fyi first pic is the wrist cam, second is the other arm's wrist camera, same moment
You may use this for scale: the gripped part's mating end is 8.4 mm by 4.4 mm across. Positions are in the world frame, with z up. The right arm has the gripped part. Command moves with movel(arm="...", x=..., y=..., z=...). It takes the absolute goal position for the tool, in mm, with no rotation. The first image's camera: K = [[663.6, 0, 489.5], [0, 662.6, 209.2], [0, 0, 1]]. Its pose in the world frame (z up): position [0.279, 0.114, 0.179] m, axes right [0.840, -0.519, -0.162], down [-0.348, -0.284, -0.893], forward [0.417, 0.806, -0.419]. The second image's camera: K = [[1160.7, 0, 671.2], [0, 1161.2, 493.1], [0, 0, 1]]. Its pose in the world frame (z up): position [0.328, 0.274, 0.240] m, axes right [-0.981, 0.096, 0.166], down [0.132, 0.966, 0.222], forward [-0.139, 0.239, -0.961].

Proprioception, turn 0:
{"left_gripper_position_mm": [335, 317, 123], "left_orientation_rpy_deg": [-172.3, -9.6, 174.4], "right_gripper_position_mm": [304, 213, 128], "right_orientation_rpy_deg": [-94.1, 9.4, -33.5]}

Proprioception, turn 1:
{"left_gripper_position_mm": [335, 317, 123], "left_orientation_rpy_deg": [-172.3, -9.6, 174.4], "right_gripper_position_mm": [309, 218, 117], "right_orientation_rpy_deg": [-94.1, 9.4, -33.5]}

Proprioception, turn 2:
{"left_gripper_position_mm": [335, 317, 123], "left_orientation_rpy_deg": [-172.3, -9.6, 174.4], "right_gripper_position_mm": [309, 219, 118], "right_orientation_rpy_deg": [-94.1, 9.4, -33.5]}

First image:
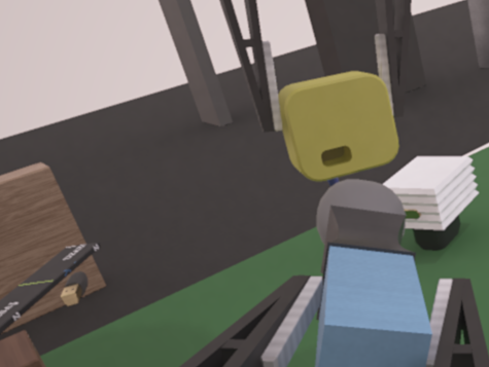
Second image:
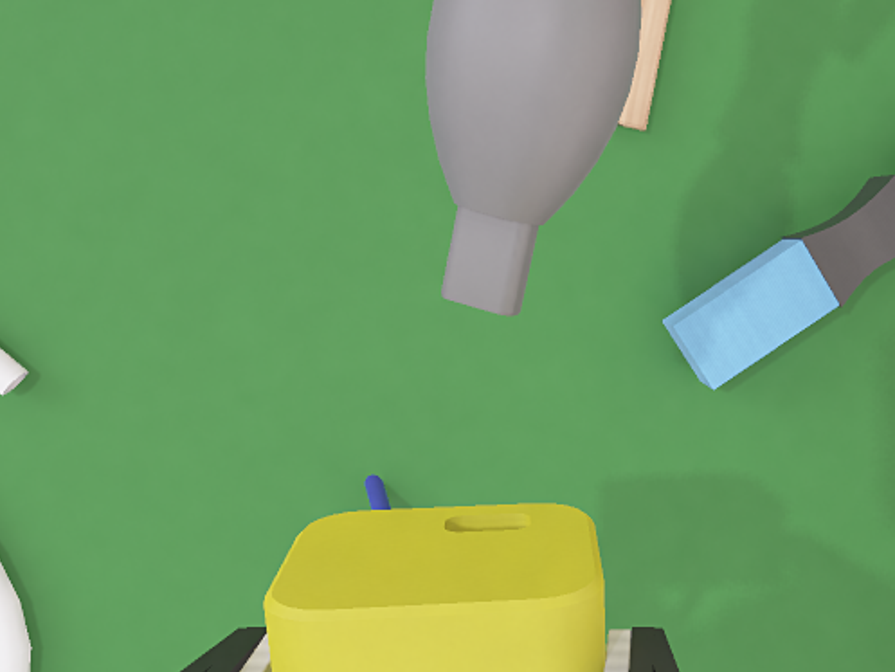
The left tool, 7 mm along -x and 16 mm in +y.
movel(arm="left", x=328, y=333, z=123)
